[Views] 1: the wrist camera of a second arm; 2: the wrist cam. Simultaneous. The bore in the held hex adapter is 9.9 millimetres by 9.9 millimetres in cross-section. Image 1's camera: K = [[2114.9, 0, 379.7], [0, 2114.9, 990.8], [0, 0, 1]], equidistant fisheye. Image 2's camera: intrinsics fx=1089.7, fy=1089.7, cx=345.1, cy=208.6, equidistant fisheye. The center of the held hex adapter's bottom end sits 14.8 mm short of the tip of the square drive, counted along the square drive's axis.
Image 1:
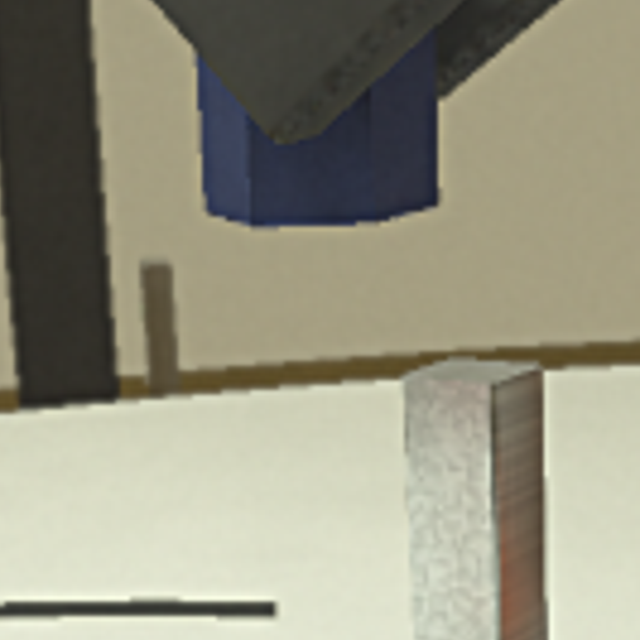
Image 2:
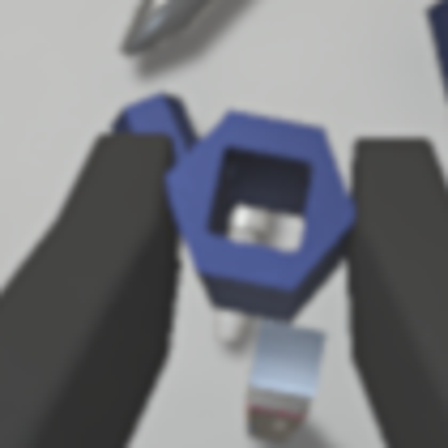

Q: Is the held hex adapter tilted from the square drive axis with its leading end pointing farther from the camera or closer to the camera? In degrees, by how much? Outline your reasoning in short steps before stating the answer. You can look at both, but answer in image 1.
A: If it were straight, the held hex adapter would be seen about 84° from end-on
It's seen about 81° from end-on
Its top leans 84 - 81 = 3° closer to the camera, so its leading end points farther from the camera
Answer: 3° farther

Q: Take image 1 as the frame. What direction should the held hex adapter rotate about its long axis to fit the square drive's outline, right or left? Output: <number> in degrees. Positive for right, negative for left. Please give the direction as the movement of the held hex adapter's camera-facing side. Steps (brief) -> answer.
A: Across its leading end, its midline runs from (239, 206) to (408, 216)
Matched to the square drive, that would run from (238, 206) to (408, 215)
So it's rolled about 1° left
Answer: 1

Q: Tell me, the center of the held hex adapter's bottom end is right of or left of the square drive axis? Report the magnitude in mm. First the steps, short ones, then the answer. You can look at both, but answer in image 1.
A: Leading end at (321, 210), square drive at (472, 370)
Gap along the axis ≈ 14.8 mm
Pushed straight on, it lands at (330, 373)
Its miss has a component of 142.8 px left
Scale that way ≈ 11.26 px/mm
Offset = 142.8 / 11.26 = 12.7 mm
Answer: 12.7 mm left

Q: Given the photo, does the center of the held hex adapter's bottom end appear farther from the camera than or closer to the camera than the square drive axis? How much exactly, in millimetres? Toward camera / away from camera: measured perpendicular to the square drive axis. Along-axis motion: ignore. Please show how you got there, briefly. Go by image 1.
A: Leading end at (321, 210), square drive at (472, 370)
Gap along the axis ≈ 14.8 mm
Pushed straight on, it lands at (330, 373)
Its miss has a component of 2.7 px farther from the camera
Scale that way ≈ 2.06 px/mm
Offset = 2.7 / 2.06 = 1.3 mm
Answer: 1.3 mm farther
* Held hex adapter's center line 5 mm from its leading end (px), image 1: (319, 155)
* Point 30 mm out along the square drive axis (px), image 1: (460, 35)
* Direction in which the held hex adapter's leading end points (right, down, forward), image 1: [0.03, 0.87, 0.50]
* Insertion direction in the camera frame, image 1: [0.04, 0.89, 0.46]
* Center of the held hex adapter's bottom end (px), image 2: (265, 250)
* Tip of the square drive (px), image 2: (288, 358)
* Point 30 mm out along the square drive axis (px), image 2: (297, 325)
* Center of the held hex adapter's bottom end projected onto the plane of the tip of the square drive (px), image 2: (263, 272)
